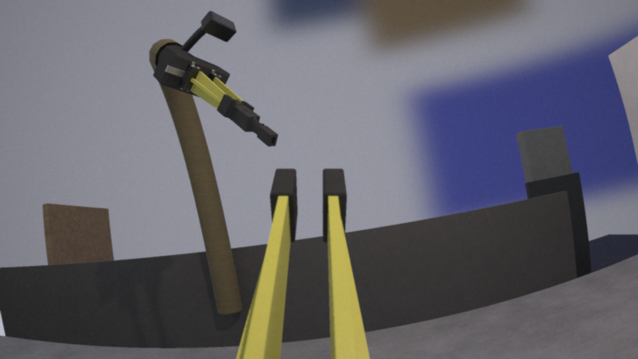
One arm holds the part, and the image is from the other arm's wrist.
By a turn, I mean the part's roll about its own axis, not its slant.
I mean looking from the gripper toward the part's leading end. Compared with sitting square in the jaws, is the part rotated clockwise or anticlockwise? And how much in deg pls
17 deg clockwise
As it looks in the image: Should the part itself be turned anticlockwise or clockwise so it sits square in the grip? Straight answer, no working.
Clockwise
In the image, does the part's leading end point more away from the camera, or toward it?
Toward
